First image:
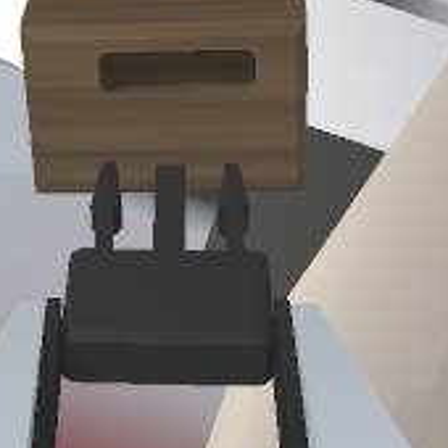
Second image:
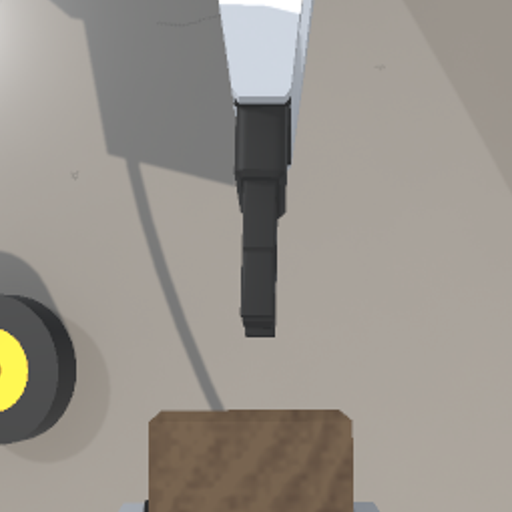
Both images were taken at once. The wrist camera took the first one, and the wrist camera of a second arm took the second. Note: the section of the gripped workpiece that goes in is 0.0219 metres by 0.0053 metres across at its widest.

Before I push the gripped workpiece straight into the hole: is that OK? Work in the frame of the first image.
Not yet. Tilt the gripped workpiece's tail end 2 degrees left and 2 degrees towards the camera, pivoting on its tip. Turn it 3 degrees counterclockwise, as seen from its tail end. Shift the gripped workpiece 9 mm towards the camera. Then guide it straight in.
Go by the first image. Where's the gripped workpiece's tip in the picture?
(170, 178)
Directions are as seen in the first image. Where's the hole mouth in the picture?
(177, 71)
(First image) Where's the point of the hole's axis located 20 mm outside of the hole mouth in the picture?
(172, 136)
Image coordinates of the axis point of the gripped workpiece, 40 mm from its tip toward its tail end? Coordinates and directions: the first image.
(167, 358)
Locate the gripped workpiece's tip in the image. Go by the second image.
(258, 326)
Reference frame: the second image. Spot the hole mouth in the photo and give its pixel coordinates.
(202, 420)
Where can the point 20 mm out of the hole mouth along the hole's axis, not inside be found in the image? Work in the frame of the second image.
(201, 301)
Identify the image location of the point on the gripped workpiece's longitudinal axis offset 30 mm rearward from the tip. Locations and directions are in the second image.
(262, 156)
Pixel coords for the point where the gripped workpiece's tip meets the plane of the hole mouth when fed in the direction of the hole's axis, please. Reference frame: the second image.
(259, 419)
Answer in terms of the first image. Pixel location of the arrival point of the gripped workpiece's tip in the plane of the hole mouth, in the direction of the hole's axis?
(174, 127)
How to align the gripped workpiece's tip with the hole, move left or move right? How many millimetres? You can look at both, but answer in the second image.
left, 9 mm
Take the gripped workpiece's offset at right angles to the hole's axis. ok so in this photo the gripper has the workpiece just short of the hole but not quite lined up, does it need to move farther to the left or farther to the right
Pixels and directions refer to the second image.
farther to the left
